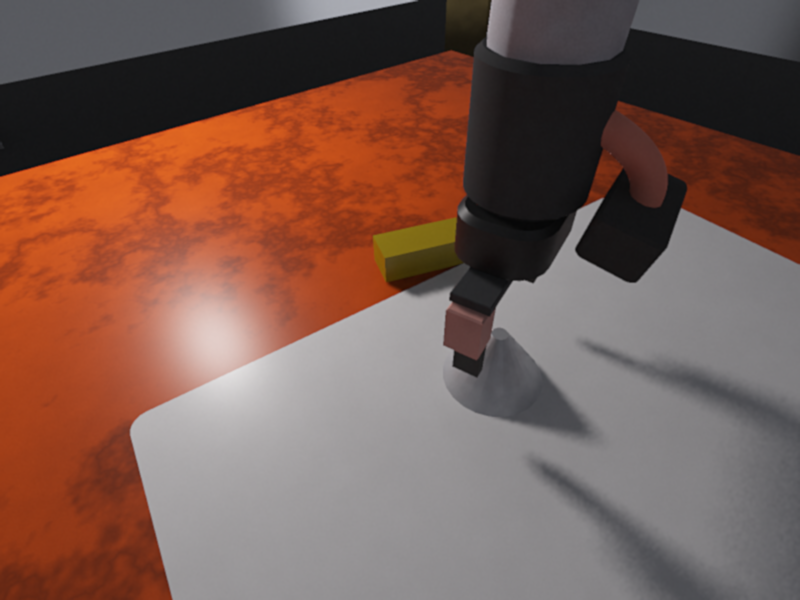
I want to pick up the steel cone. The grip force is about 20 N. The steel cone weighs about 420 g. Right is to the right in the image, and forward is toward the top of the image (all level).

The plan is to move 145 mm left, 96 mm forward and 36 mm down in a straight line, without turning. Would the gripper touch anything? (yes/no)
yes
